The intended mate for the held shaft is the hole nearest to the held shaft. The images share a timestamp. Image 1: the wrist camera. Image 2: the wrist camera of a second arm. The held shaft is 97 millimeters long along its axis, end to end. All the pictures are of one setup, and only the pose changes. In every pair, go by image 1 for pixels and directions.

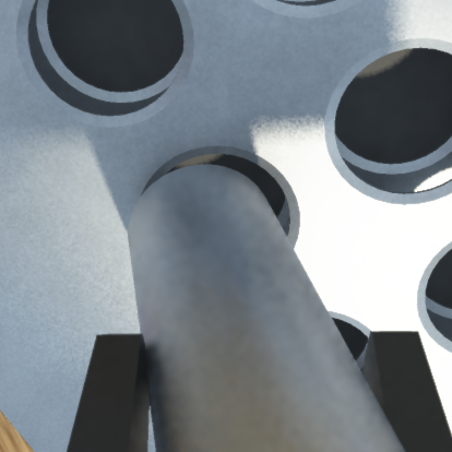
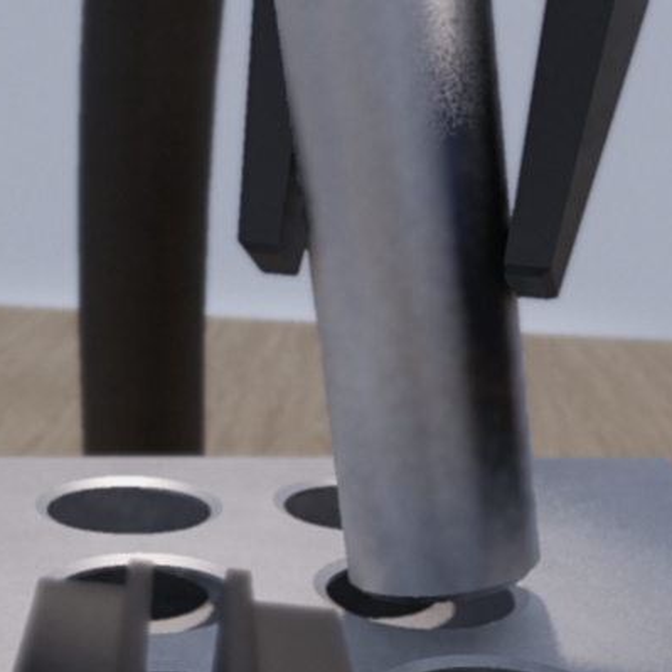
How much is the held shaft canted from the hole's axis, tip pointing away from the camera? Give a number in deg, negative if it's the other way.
1.7
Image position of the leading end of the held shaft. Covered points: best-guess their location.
[199, 228]
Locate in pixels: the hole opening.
[218, 222]
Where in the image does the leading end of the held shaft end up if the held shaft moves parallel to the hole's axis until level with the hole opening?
[200, 223]

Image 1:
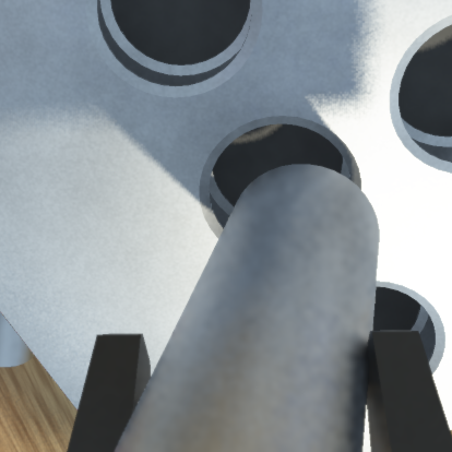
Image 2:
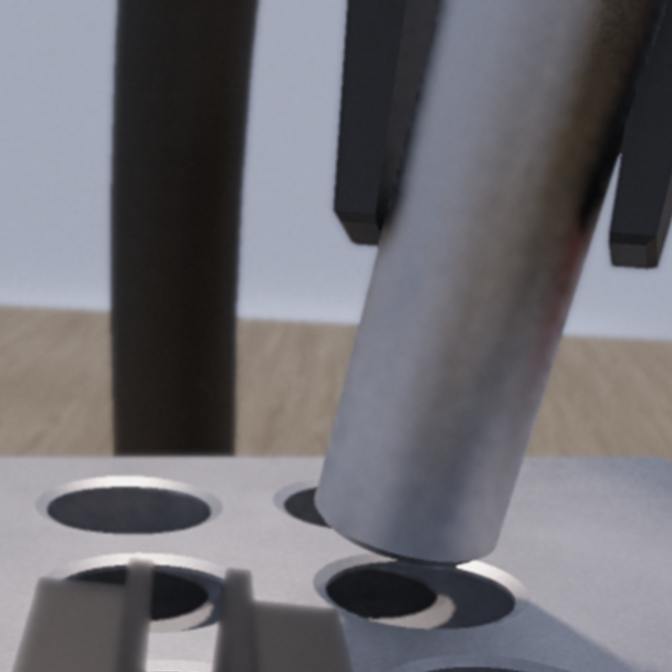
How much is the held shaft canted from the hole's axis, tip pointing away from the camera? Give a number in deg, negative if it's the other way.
2.4
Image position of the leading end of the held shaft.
[305, 229]
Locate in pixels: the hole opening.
[279, 193]
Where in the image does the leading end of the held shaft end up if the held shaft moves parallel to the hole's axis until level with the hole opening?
[302, 213]

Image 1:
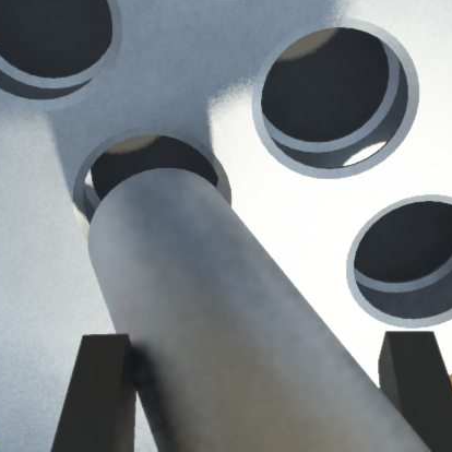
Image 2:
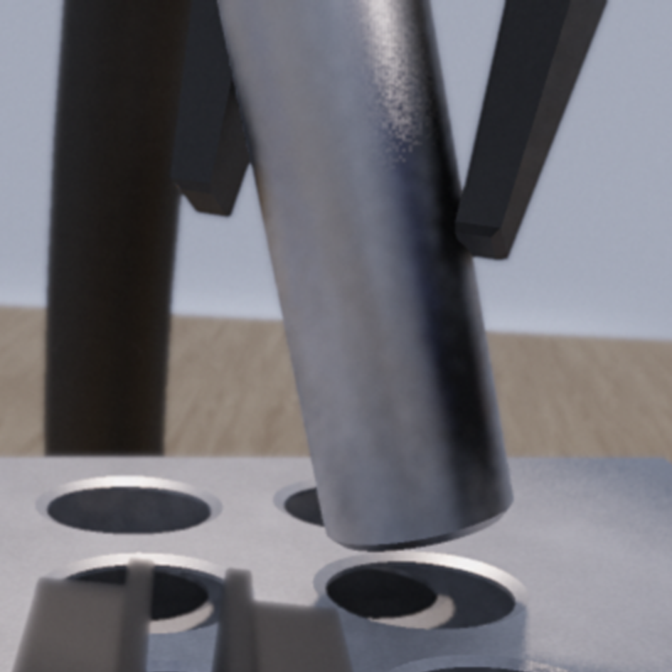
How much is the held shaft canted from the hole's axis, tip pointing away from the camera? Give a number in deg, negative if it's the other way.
2.3
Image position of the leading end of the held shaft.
[158, 233]
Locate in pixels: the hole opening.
[152, 202]
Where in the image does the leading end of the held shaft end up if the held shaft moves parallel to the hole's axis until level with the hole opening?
[159, 213]
